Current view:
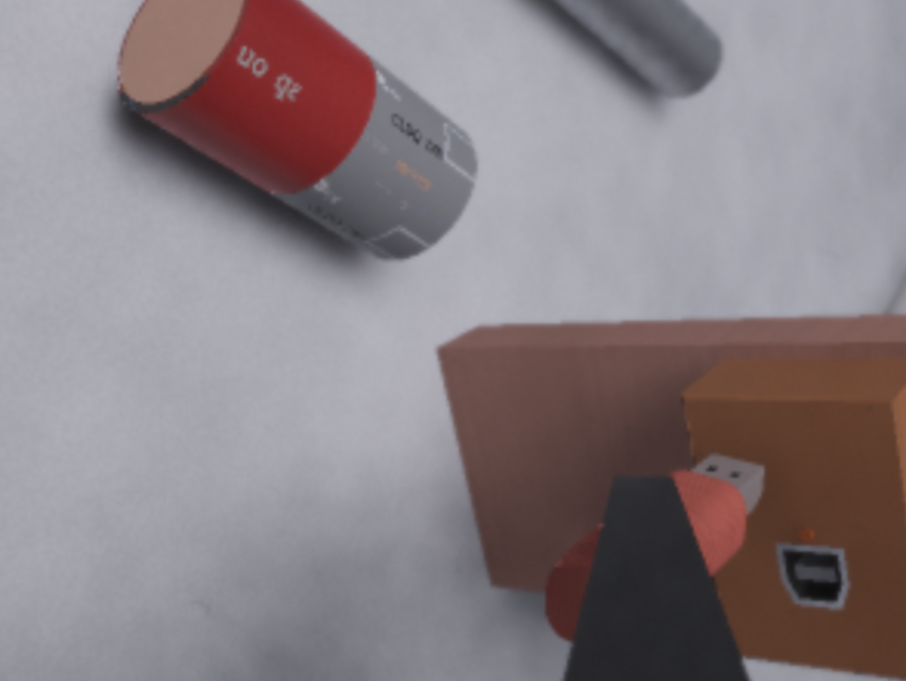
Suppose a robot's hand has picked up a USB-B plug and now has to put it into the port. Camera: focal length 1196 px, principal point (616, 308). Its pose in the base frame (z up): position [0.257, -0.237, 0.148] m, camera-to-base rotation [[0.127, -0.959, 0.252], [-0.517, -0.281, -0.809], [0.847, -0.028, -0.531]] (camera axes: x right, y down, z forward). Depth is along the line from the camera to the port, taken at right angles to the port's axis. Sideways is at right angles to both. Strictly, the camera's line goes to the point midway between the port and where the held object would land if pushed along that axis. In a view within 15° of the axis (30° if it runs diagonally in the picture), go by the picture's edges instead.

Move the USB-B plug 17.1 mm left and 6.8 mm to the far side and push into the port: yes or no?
No. That move goes the wrong way. Tilt the USB-B plug's rear end 6° to the far side, pivoting on its tip. Turn it 13° counterclockwise, as seen from its rear end. Move the USB-B plug 17.1 mm right and 6.8 mm to the far side. Then guide it straight in.
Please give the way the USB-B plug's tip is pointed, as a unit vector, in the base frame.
[0.47, -0.88, -0.05]
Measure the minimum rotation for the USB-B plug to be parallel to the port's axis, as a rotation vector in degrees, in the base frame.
[-2, -2, 6]
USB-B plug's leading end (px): (736, 482)
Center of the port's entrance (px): (813, 576)
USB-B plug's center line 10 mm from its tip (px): (709, 506)
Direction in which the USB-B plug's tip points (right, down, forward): [0.47, -0.20, 0.86]
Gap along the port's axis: 4.4 mm
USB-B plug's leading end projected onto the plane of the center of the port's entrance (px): (749, 470)
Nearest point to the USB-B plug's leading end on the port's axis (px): (802, 591)
